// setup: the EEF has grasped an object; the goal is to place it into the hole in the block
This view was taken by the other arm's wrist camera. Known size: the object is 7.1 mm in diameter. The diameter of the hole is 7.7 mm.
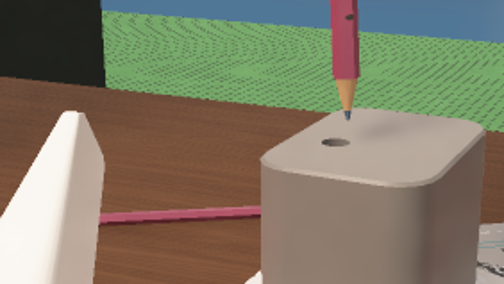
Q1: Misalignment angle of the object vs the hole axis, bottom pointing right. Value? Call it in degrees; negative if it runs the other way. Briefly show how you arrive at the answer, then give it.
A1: Bottom at (348, 120)
30 mm back along its center line: (344, 6)
If it were straight, that would be at (350, 7)
The difference has a component of 6.4 px left
At about 3.89 px/mm, that's 6.4 / 3.89 = 1.6 mm
Its top leans asin(1.6 / 30) = 3° that way, so its bottom points right
Answer: +3

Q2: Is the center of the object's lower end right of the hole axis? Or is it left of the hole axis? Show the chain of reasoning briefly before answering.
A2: Bottom at (348, 120), hole at (335, 142)
Gap along the axis ≈ 6.0 mm
Pushed straight in, it lands at (347, 142)
Its miss has a component of 11.8 px right
Scale that way ≈ 3.74 px/mm
Offset = 11.8 / 3.74 = 3.2 mm
Answer: Right
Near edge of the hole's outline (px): (335, 146)
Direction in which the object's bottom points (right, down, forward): [0.04, 0.96, 0.26]
